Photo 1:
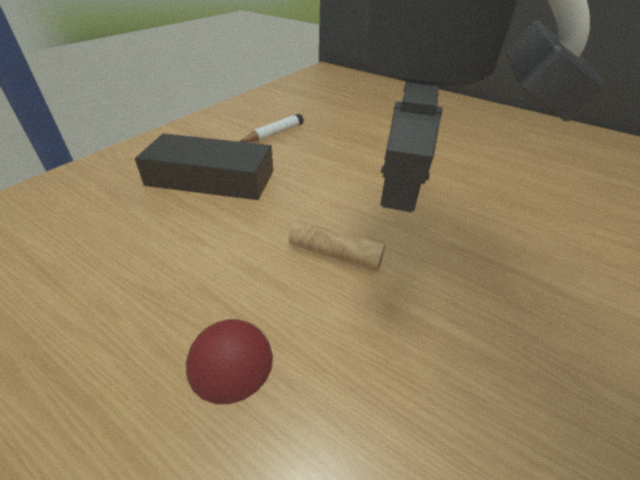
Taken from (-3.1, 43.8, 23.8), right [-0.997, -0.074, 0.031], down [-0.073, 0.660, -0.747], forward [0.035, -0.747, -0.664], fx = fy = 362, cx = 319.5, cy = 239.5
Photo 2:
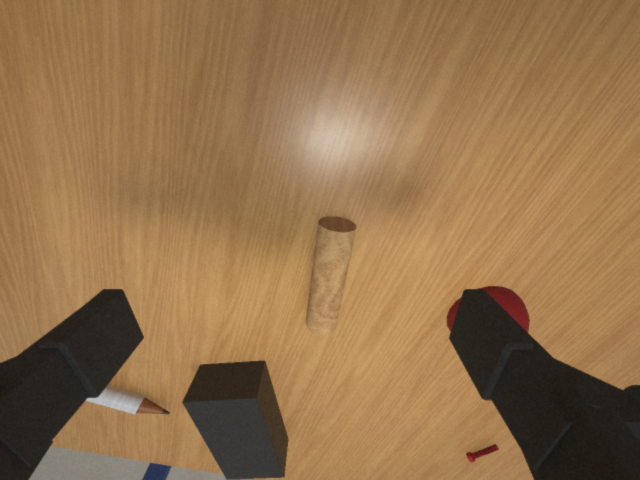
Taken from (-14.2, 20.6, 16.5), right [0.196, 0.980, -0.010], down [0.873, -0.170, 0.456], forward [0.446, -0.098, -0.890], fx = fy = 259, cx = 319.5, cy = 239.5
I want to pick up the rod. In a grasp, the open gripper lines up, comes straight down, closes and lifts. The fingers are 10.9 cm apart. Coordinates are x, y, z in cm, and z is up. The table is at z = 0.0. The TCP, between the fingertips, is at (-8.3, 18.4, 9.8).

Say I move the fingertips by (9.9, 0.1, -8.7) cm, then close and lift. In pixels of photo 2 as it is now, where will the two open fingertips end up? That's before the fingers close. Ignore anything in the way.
(268, 328) and (402, 328)

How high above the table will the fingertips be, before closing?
1.1 cm

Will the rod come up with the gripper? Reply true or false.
true
